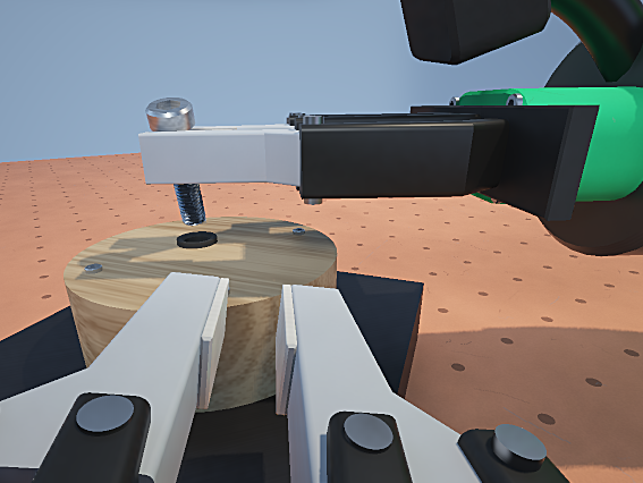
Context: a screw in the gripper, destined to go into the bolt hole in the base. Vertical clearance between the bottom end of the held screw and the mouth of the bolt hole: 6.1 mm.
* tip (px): (194, 219)
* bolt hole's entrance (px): (196, 237)
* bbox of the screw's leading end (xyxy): [182, 212, 205, 226]
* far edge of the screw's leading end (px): (193, 212)
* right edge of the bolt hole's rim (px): (209, 236)
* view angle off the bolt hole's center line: 73°
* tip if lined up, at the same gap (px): (194, 219)
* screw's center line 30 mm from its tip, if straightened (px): (183, 124)
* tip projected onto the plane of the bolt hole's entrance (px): (196, 236)

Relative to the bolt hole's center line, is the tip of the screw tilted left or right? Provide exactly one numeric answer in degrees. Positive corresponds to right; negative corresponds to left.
5

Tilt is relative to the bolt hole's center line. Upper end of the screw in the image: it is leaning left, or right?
left

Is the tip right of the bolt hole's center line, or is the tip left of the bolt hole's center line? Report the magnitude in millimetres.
0 mm

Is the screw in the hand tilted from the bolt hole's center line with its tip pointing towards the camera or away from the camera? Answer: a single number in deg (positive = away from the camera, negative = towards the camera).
21

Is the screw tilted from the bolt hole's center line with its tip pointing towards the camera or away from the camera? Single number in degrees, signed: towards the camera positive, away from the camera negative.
-21
